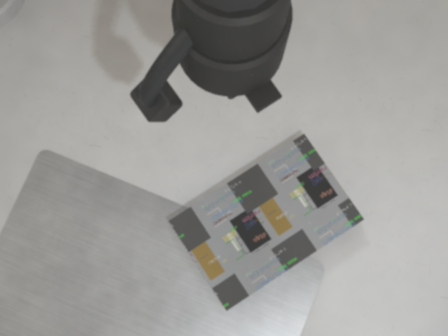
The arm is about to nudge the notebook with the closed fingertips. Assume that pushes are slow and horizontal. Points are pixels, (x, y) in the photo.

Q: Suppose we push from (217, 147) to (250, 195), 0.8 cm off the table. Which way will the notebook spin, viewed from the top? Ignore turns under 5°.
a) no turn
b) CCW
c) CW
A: a
